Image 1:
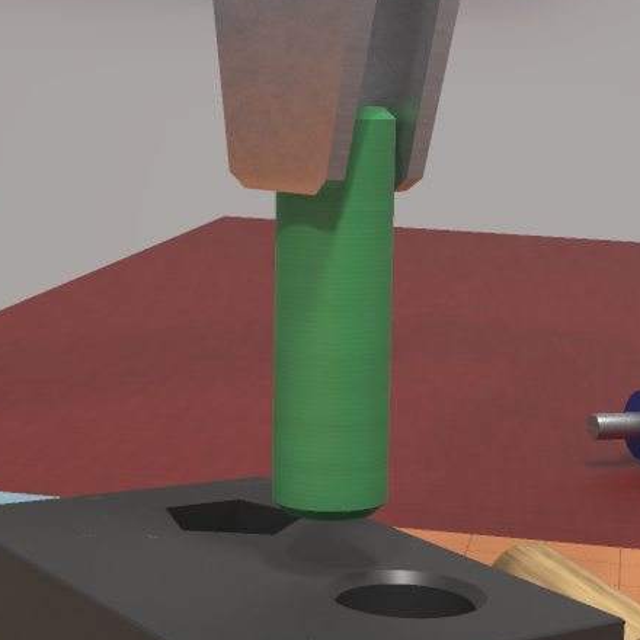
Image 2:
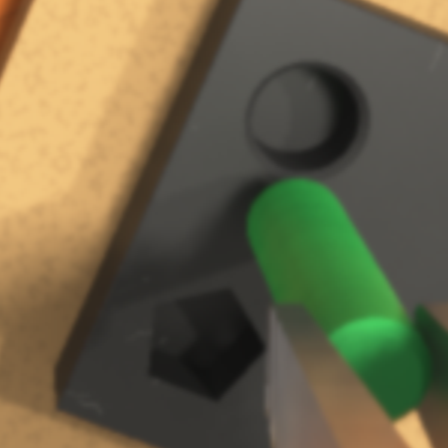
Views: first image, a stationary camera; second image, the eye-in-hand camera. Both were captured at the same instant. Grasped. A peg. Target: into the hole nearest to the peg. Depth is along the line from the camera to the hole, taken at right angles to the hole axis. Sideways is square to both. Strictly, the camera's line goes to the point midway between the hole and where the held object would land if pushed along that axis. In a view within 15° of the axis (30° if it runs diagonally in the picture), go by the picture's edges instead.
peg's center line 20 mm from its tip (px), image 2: [321, 276]
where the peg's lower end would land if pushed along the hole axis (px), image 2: [285, 204]
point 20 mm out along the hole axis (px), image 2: [335, 162]
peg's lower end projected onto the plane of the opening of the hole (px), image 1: [326, 567]
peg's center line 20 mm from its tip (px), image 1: [332, 347]
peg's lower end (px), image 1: [329, 509]
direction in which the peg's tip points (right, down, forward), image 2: [-0.01, -0.23, 0.97]
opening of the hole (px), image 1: [406, 593]
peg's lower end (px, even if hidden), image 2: [293, 220]
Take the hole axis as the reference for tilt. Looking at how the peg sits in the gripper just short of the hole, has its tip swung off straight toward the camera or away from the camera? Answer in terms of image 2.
Its tip has swung 2° toward the camera.
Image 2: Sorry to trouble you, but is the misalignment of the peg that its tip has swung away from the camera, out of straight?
No
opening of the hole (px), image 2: [307, 122]
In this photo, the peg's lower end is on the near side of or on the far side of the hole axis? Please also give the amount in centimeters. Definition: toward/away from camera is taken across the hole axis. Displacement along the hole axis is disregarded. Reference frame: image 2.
1.0 cm to the far side
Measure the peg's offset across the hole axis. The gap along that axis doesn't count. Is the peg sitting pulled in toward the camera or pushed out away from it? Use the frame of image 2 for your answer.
Pushed out away from the camera, 10 mm.
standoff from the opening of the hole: 0.7 cm
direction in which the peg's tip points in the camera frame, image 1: [-0.02, 0.99, 0.10]
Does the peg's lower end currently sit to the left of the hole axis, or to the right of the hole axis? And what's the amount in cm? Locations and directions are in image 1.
1.0 cm left
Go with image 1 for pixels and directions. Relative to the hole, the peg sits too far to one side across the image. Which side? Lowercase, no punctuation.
left
